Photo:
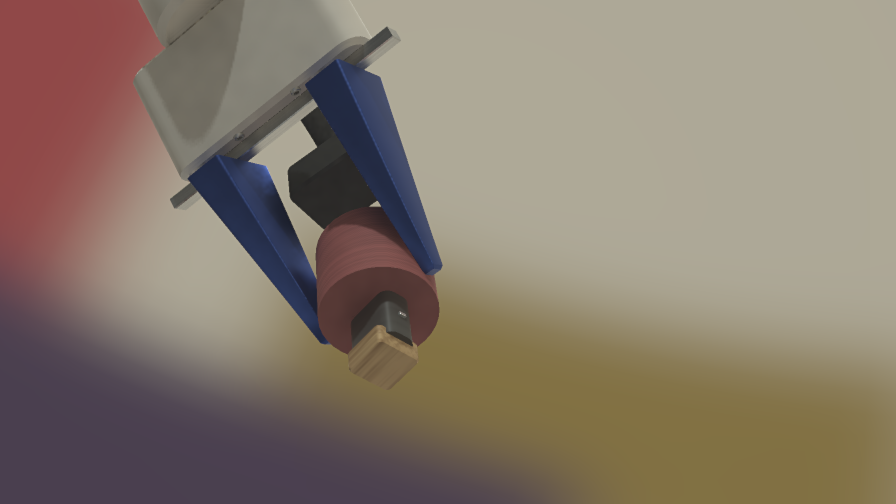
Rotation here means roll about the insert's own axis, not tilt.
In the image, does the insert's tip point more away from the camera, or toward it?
toward

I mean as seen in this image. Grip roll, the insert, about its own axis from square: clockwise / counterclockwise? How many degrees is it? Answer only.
counterclockwise, 11°

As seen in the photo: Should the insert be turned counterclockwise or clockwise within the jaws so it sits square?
clockwise
